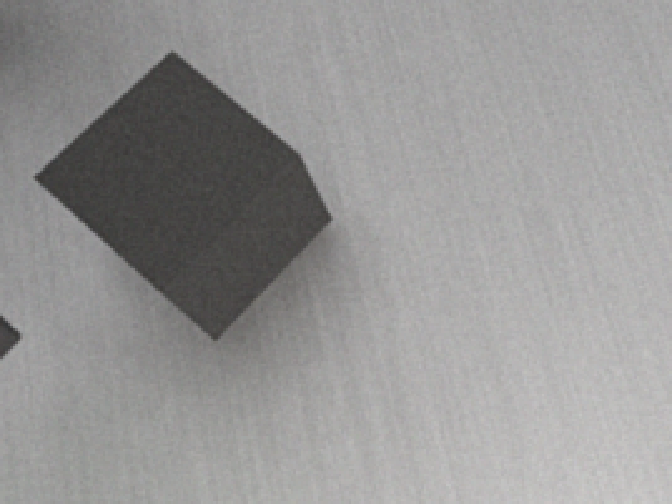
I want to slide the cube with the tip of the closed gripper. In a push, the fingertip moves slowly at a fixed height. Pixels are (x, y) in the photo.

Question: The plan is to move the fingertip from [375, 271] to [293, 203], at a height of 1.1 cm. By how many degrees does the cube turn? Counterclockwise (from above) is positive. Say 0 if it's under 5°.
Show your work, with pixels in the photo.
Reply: In the photo, it goes mostly left.
The center of mass is at [194, 199]. Projected to the push's height, it's at [206, 214].
The push's line passes above the center of mass.
Pushing left, above the center of mass, turns it counterclockwise.
Answer: 23
